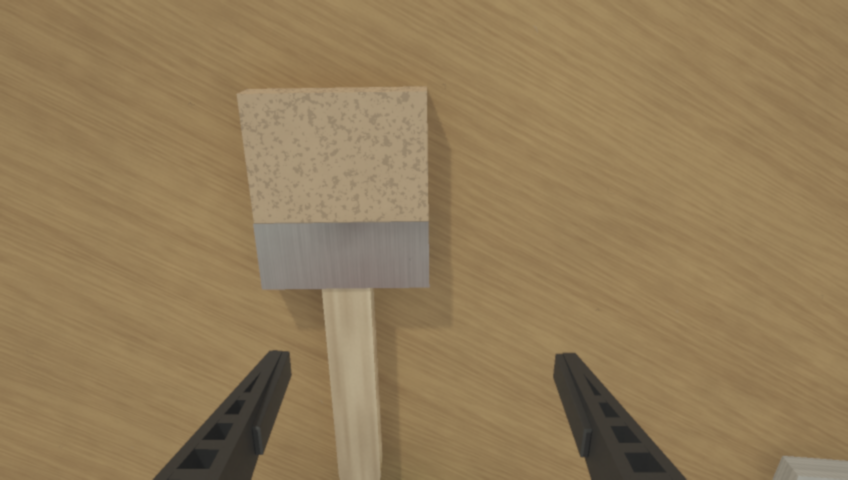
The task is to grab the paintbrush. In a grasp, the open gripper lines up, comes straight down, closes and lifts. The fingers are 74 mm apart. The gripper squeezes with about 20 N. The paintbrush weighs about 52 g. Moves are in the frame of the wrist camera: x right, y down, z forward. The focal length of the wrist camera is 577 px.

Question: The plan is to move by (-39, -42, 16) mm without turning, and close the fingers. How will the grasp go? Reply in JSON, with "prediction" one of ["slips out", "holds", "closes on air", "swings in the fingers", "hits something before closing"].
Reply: {"prediction": "closes on air"}
